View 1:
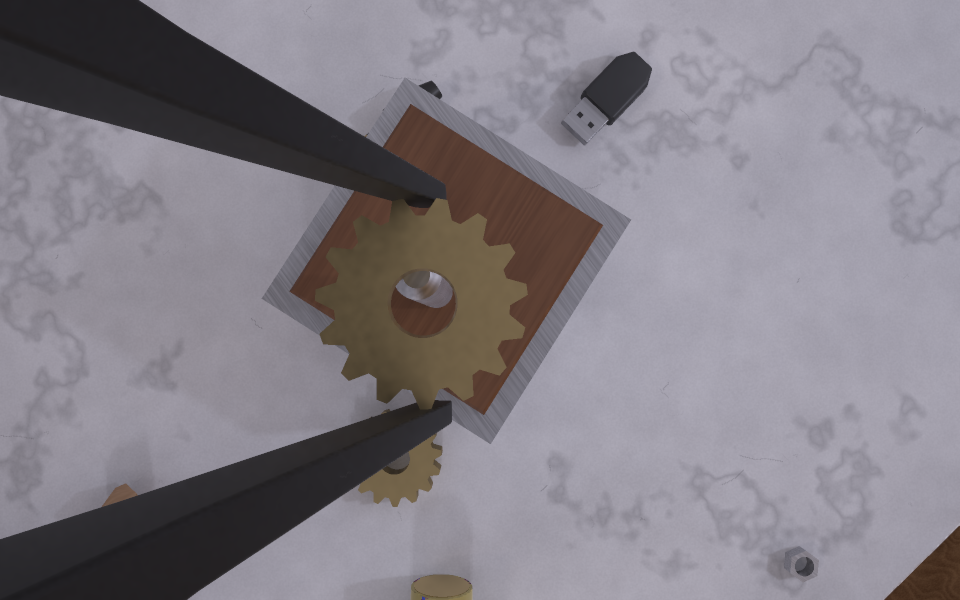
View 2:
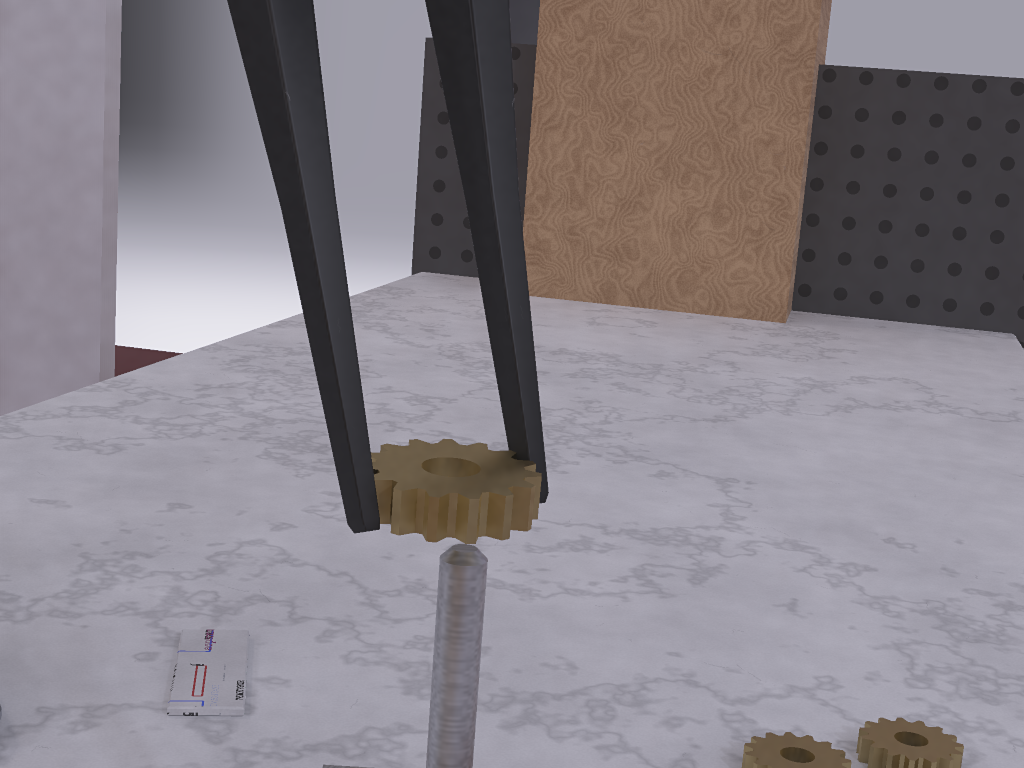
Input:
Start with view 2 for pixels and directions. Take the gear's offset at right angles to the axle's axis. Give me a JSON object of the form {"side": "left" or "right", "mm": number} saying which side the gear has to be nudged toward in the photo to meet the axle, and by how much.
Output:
{"side": "right", "mm": 3.5}
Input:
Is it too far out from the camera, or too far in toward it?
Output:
Too far in toward the camera, 4.6 mm.
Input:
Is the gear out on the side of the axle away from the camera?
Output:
No
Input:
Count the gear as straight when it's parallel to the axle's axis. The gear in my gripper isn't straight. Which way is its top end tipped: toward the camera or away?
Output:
Toward the camera.
